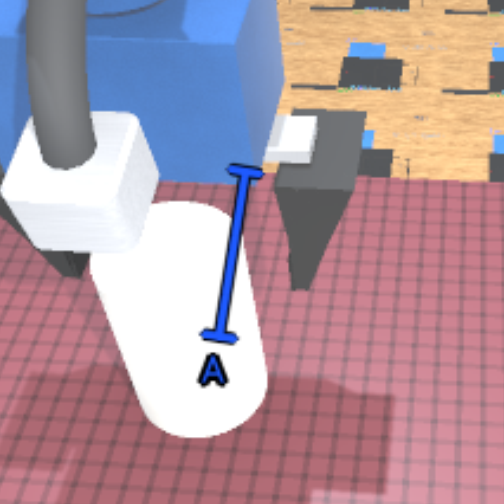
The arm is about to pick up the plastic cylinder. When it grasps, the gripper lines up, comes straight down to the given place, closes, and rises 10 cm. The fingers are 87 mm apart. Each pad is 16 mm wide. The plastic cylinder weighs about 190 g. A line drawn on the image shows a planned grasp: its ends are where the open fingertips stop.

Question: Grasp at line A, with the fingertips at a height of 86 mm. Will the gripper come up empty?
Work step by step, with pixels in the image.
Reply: Open fingertips: [219, 336] and [245, 171]
Way in: clear.
Between the pads: nothing. They close 3 mm short of it.
Answer: Yes
